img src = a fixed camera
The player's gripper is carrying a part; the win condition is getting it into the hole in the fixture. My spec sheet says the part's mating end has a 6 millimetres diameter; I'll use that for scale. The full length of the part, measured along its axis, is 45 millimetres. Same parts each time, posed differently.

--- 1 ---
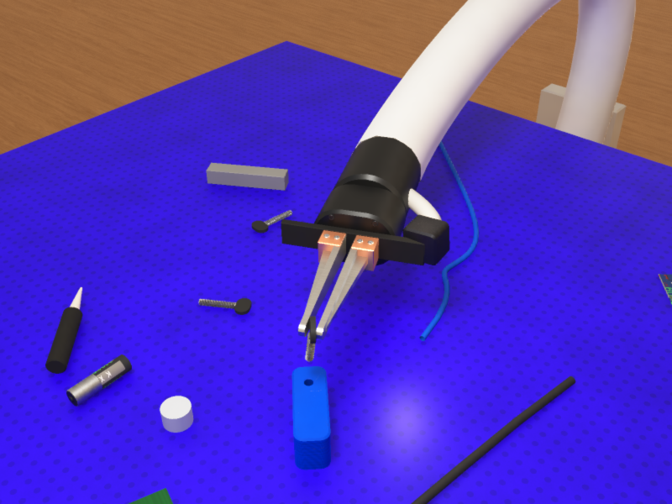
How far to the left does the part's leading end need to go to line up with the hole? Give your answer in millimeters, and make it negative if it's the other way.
1.2

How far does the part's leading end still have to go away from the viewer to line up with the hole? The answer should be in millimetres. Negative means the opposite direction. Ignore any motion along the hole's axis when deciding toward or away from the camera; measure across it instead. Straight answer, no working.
-3.9

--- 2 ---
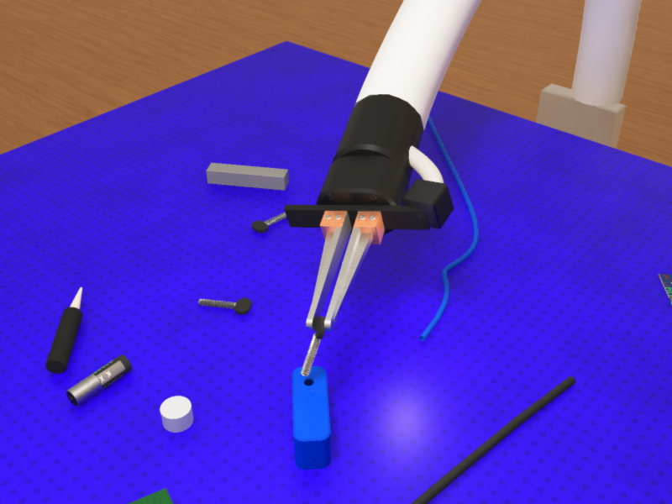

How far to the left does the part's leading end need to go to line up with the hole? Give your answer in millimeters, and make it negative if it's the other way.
-2.6

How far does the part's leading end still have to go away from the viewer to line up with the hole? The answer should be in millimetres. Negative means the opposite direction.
2.4

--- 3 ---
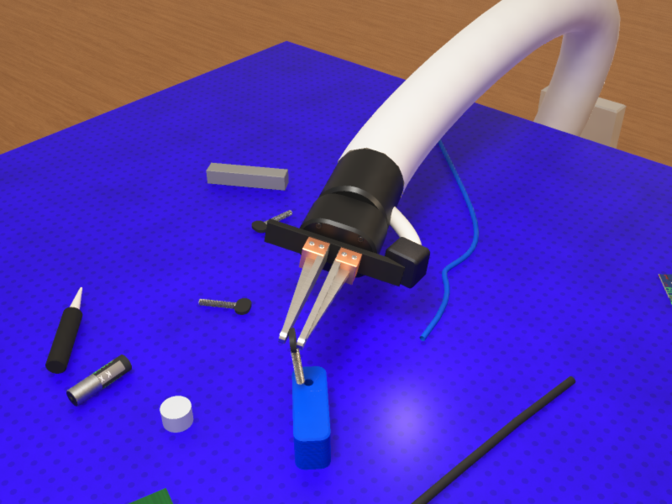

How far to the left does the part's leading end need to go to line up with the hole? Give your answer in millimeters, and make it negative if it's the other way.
-5.6

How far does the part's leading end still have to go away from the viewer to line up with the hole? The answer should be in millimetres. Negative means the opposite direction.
3.7
